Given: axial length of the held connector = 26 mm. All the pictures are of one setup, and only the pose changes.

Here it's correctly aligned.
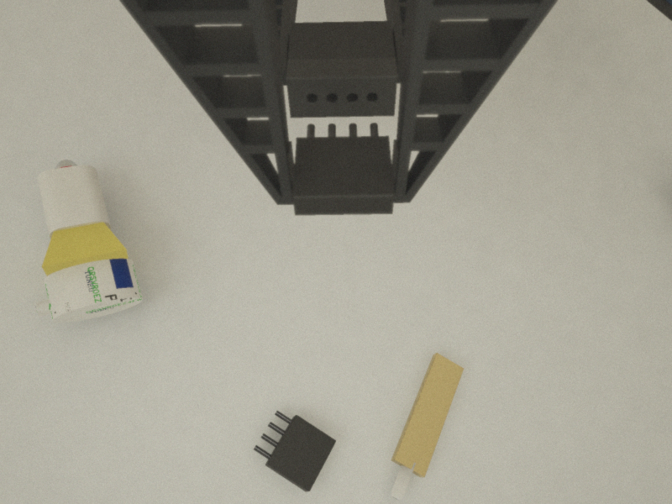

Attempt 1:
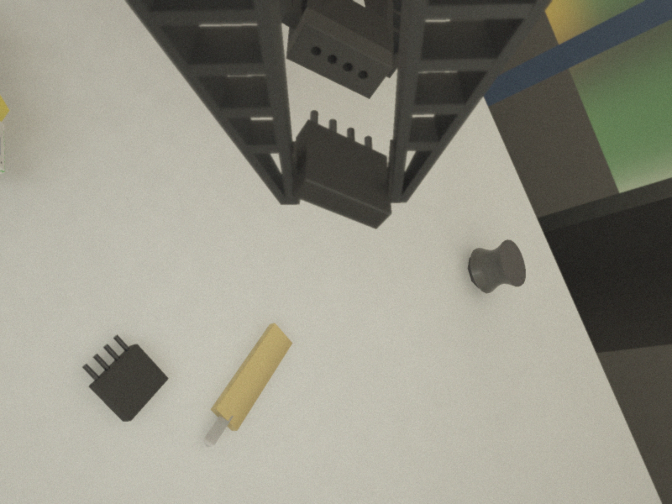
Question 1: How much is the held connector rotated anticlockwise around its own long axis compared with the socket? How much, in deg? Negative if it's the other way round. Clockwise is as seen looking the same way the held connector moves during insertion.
-1

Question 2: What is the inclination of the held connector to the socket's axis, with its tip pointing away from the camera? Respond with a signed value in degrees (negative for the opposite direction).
0

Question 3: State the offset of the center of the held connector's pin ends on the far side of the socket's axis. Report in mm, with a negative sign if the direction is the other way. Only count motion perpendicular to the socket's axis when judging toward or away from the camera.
-2.3
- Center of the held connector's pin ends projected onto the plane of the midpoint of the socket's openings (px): [340, 56]
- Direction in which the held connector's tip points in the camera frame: [0.00, -0.79, 0.61]

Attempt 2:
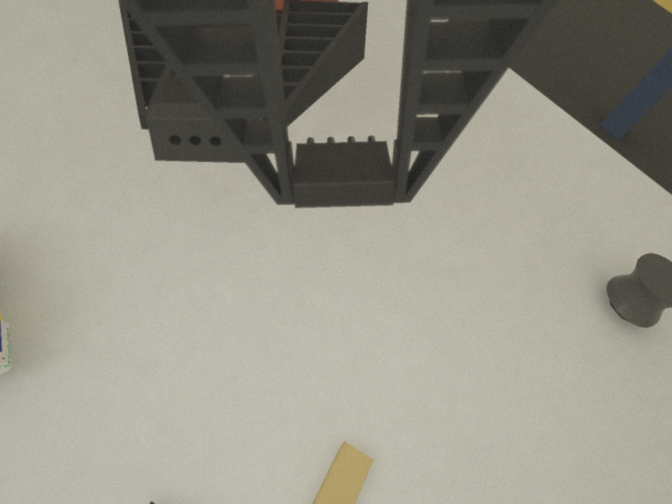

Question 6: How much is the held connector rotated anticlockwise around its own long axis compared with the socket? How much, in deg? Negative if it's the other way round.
3

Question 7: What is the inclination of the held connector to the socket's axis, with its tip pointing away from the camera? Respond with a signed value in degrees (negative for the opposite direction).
2

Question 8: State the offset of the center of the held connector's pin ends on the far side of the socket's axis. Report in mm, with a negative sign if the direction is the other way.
-7.9
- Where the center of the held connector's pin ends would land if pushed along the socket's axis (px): [340, 139]
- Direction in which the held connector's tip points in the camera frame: [-0.02, -0.62, 0.79]

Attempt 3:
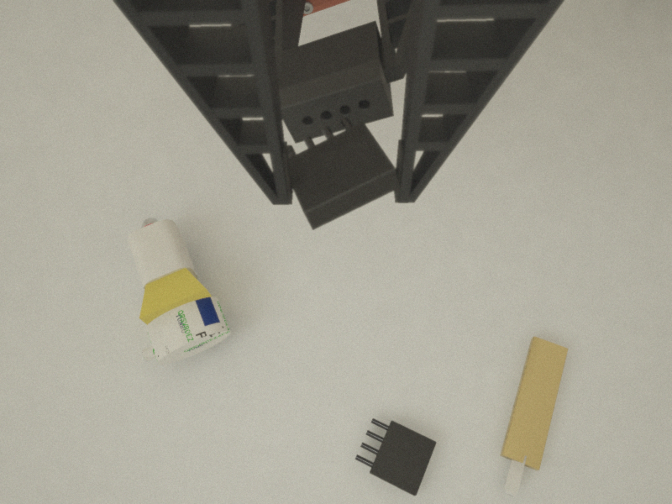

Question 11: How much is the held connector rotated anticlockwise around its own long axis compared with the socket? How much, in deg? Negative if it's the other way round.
-2

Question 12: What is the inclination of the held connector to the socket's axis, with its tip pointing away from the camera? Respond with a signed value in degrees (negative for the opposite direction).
7

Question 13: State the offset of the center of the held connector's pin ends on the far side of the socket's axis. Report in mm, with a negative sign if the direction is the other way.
-0.5
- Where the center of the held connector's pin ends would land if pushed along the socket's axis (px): [317, 111]
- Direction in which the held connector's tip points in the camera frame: [-0.32, -0.68, 0.66]

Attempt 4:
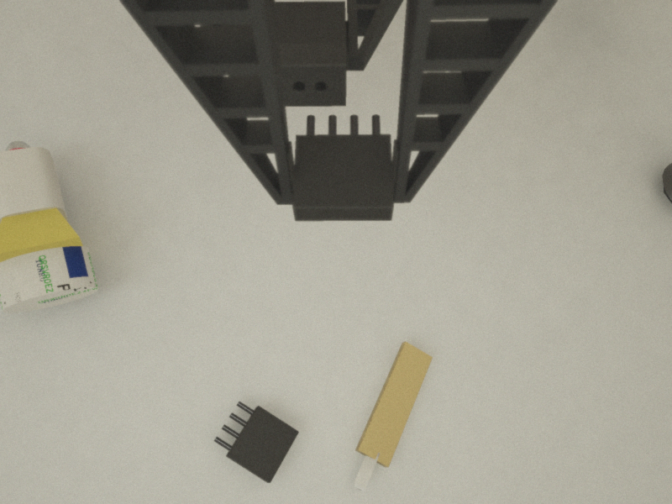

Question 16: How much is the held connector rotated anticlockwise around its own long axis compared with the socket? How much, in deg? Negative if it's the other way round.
1

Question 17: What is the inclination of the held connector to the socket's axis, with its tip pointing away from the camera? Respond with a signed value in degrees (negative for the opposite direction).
-9

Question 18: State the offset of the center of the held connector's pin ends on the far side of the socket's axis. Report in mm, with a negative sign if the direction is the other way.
2.2
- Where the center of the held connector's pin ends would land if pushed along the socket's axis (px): [343, 97]
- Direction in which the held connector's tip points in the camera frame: [0.01, -0.91, 0.42]

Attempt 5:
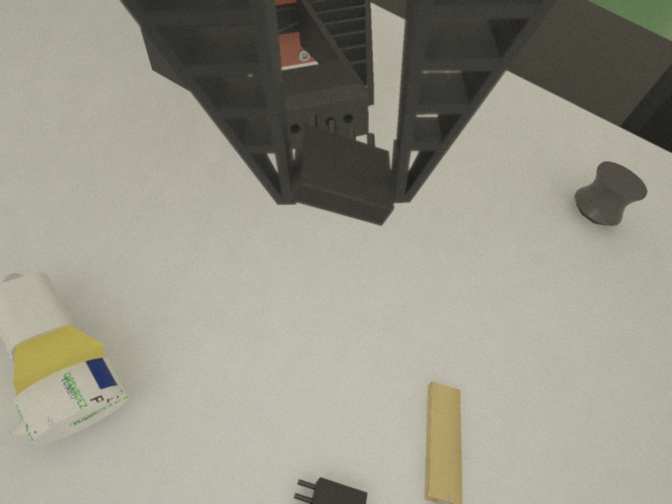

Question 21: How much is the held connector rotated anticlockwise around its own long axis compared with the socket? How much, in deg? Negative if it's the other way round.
-24

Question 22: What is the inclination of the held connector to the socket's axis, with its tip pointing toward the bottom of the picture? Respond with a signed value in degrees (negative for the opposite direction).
-12

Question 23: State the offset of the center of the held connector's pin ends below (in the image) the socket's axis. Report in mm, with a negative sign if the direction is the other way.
-7.8
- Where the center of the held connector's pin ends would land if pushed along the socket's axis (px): [322, 97]
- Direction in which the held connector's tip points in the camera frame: [0.00, -0.79, 0.61]

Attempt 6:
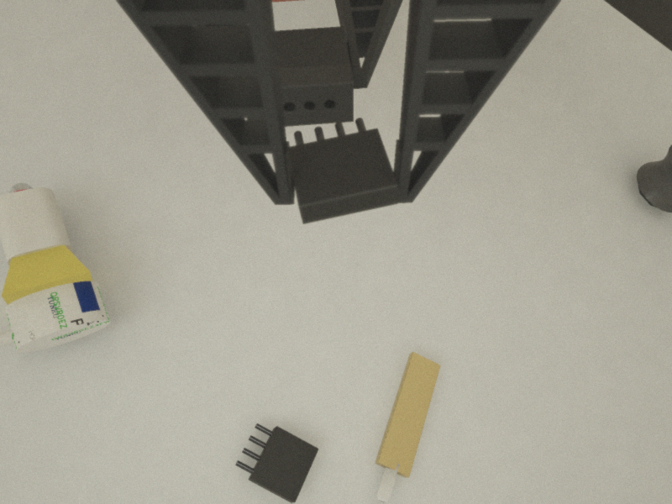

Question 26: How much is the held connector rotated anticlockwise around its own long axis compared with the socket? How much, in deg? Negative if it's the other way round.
5

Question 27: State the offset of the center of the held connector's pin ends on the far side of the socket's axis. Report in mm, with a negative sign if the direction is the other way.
-0.2
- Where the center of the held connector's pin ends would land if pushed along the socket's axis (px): [325, 103]
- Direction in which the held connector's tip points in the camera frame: [-0.18, -0.78, 0.60]

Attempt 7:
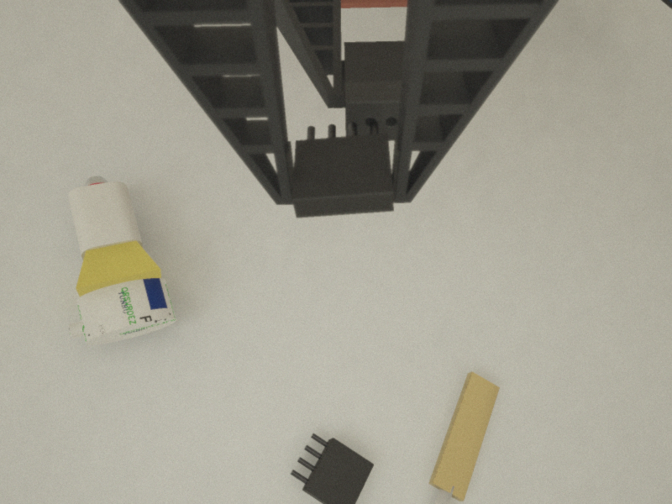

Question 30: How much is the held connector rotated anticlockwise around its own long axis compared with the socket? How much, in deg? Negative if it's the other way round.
5

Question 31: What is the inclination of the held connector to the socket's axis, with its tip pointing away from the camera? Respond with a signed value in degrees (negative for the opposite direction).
0

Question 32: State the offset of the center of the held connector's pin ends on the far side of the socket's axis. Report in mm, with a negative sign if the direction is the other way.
-2.0
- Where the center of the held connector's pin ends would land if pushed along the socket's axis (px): [342, 120]
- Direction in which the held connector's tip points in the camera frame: [0.00, -0.79, 0.61]
